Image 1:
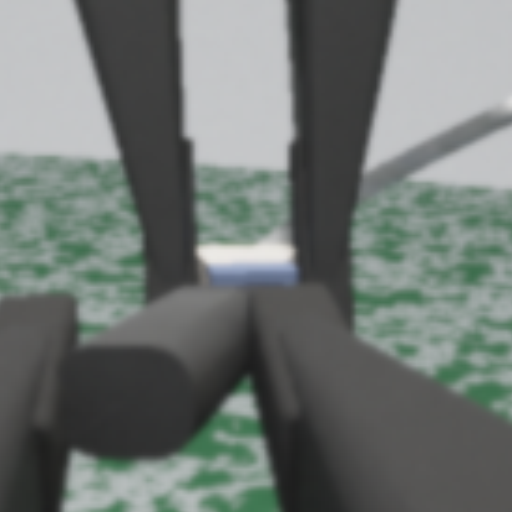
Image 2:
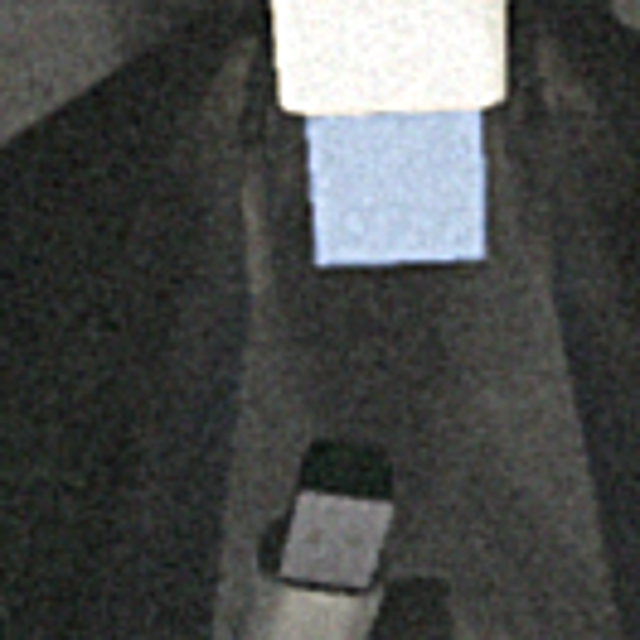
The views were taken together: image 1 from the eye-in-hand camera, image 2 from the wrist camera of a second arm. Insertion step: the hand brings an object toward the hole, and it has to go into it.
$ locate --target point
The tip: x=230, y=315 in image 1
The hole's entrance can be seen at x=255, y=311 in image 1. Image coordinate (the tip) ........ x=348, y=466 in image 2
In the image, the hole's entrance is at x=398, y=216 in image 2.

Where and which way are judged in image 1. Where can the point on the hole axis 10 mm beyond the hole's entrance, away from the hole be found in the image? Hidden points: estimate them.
x=262, y=322
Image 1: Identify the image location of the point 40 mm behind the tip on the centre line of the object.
x=145, y=385
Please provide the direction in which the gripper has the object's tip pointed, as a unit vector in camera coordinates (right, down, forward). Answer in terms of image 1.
[0.23, -0.16, 0.96]
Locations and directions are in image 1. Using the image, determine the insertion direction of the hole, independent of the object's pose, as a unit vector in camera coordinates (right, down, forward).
[-0.01, -0.17, 0.99]
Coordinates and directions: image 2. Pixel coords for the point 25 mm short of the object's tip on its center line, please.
x=298, y=637
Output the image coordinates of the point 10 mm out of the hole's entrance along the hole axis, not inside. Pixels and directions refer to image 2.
x=402, y=314
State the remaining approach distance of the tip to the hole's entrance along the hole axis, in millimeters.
24.4 mm
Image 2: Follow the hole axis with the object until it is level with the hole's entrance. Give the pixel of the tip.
x=331, y=244
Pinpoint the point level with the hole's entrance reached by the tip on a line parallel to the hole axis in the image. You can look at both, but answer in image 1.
x=218, y=289
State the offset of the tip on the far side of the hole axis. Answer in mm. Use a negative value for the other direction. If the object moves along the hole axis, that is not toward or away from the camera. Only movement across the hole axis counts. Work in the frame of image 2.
-3.2
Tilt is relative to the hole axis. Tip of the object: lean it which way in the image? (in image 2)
Left
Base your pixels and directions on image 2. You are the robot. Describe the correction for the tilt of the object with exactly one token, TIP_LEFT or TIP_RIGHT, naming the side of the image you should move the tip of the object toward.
TIP_LEFT
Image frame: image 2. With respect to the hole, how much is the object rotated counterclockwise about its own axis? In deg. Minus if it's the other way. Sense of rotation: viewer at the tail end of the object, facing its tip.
0.0
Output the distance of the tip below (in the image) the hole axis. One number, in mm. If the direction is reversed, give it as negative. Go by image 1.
-3.1
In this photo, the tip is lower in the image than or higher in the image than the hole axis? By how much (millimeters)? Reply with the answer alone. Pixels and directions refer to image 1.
Higher, 3.1 mm
